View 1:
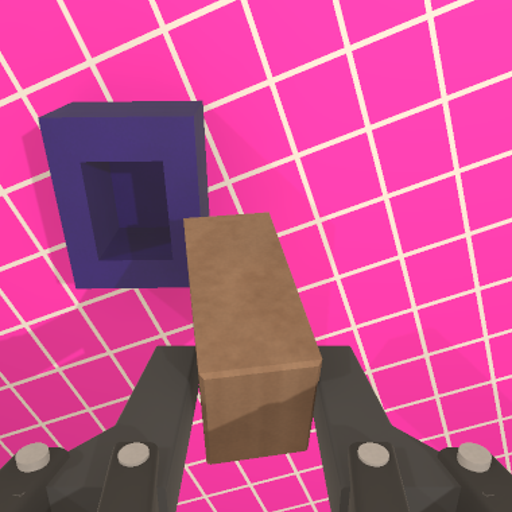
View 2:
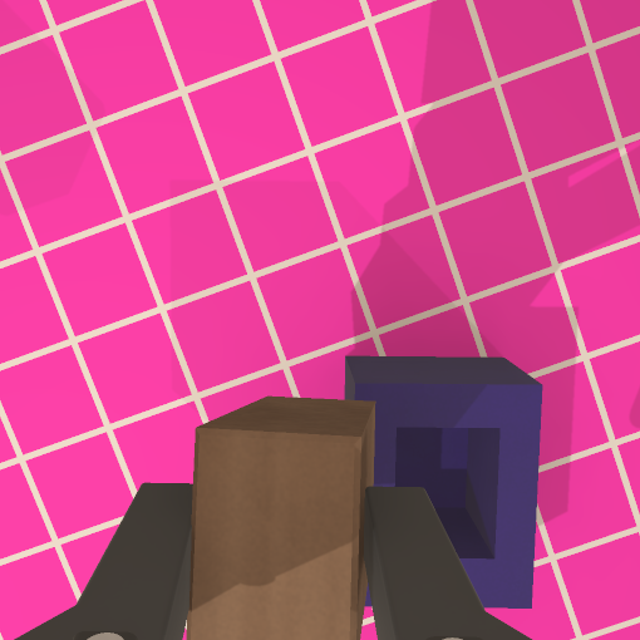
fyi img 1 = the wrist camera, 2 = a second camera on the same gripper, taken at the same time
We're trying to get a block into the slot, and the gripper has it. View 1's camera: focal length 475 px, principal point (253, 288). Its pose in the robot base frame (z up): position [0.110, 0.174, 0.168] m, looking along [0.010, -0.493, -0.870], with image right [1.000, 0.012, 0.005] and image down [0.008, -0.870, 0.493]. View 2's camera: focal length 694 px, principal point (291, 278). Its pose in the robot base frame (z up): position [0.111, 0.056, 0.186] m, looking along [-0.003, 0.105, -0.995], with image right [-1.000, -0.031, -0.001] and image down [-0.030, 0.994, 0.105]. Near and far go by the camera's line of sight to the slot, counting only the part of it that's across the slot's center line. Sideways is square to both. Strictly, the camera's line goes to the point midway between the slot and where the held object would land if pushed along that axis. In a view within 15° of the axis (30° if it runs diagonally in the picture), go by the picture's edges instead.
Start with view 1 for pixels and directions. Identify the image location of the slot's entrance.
(129, 213)

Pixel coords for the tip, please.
(227, 259)

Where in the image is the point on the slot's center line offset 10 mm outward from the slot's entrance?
(121, 225)

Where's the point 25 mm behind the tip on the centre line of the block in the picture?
(239, 317)

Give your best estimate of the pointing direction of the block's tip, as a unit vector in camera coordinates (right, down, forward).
[-0.16, -0.64, 0.75]

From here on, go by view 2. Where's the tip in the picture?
(319, 471)

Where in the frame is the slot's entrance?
(446, 493)

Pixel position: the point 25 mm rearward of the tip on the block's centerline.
(303, 497)

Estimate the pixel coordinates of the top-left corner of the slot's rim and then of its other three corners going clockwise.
(396, 427), (500, 428), (494, 558), (393, 557)

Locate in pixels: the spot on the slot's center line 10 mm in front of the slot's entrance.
(456, 512)

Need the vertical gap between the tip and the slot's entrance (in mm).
12.4

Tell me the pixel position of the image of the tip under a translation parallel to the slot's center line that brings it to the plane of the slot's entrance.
(317, 451)

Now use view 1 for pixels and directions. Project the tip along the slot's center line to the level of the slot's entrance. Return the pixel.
(229, 242)

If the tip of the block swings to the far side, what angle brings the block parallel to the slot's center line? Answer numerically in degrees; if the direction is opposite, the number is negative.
7

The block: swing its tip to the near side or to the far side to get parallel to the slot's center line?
Far side

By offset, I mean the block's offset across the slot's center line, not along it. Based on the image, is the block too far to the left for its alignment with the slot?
No

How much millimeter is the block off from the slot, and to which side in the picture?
32.0 mm to the right

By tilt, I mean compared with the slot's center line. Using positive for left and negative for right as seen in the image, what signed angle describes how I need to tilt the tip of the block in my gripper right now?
-12°

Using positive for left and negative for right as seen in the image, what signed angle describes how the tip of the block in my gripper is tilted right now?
12°

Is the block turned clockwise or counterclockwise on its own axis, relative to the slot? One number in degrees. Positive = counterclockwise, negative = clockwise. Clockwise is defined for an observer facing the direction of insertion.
-1

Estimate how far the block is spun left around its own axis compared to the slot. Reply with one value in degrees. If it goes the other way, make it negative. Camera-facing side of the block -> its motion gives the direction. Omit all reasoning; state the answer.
-1
